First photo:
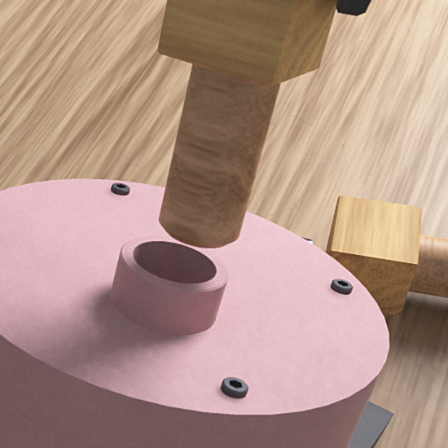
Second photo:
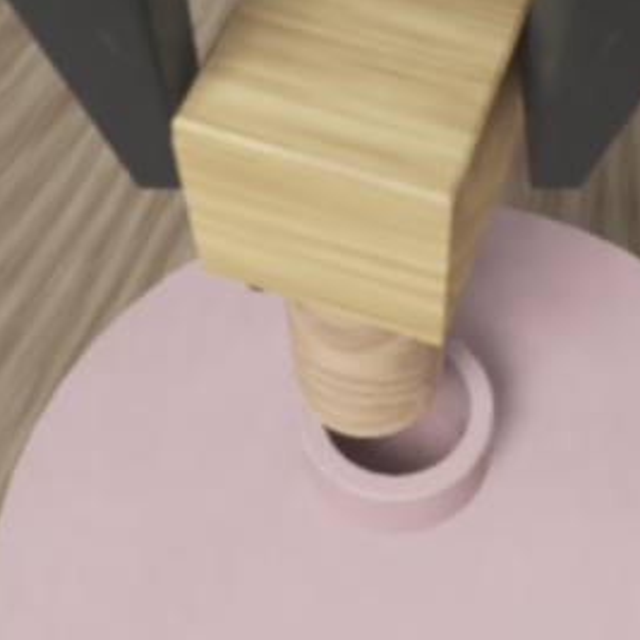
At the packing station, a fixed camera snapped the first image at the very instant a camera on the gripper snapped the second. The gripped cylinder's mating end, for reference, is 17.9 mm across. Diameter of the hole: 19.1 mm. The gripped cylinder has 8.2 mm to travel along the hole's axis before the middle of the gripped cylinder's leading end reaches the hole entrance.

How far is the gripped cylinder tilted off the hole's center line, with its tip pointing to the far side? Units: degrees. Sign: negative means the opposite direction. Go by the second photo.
1
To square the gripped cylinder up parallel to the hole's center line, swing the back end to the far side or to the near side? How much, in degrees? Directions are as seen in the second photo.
Far side, 1°
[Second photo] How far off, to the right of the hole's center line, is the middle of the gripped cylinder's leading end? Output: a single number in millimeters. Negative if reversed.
-3
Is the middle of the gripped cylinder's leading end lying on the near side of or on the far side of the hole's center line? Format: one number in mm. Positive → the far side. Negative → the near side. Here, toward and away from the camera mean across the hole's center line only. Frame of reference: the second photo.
1
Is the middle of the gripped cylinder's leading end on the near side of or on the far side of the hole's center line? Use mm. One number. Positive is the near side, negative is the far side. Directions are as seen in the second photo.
-1
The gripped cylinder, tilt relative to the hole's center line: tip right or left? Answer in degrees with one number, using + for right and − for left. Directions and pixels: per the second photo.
-2
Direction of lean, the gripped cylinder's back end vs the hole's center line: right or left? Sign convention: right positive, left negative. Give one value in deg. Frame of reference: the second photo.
2
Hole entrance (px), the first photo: (174, 261)
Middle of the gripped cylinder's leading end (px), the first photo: (197, 233)
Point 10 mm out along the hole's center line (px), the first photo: (185, 221)
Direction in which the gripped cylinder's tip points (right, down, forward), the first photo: [-0.14, 0.86, 0.49]
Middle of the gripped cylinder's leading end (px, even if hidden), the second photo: (368, 373)
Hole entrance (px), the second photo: (395, 405)
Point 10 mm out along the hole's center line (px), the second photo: (393, 369)
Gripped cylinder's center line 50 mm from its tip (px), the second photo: (361, 136)
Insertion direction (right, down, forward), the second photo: [0.05, 0.58, 0.81]
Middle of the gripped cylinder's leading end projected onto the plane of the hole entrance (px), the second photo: (371, 403)
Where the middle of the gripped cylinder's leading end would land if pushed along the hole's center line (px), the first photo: (187, 266)
